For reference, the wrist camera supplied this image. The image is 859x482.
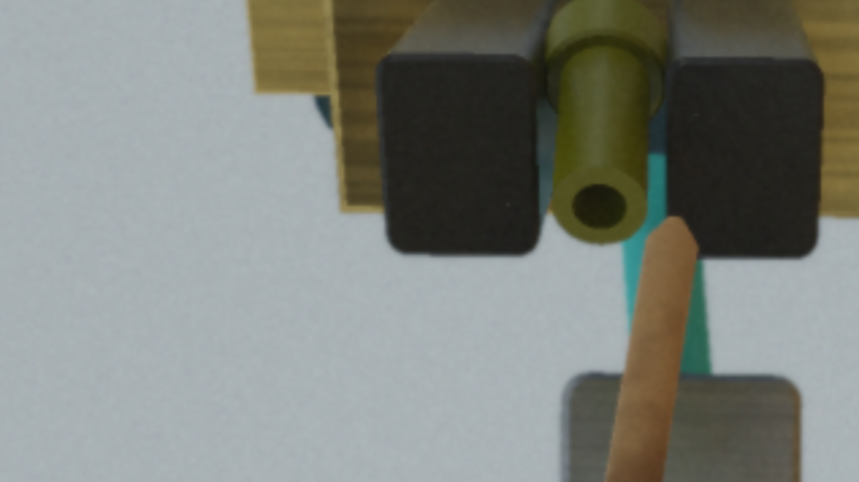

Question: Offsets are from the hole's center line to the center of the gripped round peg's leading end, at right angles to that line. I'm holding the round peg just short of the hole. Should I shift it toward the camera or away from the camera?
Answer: I should shift it away from the camera.

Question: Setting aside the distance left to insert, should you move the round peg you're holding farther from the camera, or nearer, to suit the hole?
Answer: Farther

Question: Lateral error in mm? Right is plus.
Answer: 6.1 mm

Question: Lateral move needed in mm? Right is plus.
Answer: -6.1 mm

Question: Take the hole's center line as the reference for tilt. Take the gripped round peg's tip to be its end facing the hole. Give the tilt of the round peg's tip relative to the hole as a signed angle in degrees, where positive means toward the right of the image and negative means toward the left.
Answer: +6°

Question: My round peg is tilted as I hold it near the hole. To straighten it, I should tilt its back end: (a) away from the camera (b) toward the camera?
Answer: b

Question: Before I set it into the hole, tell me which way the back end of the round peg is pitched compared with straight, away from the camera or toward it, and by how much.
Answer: Away from the camera by 8°

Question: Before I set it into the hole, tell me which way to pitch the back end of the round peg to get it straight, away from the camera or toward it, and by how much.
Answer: Toward the camera by 8°
